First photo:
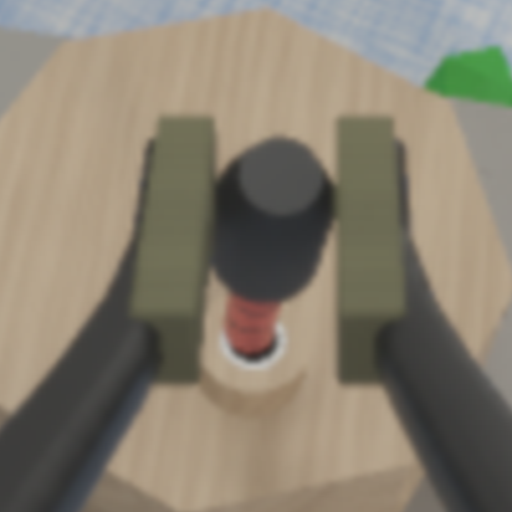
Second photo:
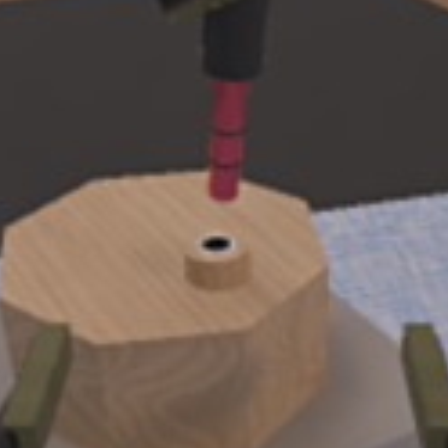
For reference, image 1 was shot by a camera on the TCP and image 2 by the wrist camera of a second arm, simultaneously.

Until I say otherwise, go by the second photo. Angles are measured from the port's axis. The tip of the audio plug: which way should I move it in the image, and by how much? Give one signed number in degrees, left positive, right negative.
-5.4°

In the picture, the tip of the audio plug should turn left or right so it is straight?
right

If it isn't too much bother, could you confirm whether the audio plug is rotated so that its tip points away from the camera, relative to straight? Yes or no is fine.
Yes

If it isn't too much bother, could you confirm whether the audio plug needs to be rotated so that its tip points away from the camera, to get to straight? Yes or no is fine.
No

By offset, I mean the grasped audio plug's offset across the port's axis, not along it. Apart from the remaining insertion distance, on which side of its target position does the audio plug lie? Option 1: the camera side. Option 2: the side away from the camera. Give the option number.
1

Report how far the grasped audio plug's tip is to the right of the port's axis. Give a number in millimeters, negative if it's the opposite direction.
2.0
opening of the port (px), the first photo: (252, 339)
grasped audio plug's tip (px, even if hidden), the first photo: (248, 328)
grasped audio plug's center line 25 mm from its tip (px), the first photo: (261, 264)
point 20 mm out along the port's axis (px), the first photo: (264, 266)
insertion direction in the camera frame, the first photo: [-0.10, 0.50, 0.86]
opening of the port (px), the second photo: (216, 244)
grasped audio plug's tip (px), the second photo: (223, 196)
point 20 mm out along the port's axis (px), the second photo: (211, 161)
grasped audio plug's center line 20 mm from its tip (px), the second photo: (228, 112)
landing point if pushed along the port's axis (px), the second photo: (226, 257)
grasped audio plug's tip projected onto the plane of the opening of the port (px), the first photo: (240, 379)

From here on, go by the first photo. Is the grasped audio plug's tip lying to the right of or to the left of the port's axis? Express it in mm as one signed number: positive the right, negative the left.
-0.8
